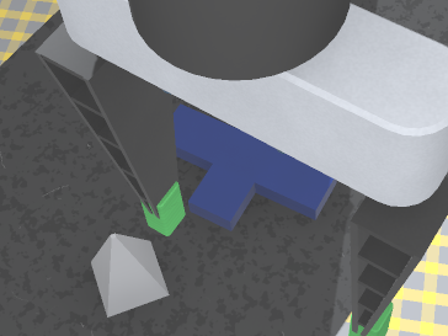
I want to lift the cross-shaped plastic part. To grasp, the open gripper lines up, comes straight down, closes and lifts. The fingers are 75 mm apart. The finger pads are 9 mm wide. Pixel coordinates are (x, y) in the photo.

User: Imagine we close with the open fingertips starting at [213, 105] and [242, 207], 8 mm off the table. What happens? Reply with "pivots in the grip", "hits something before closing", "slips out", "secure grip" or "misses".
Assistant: hits something before closing
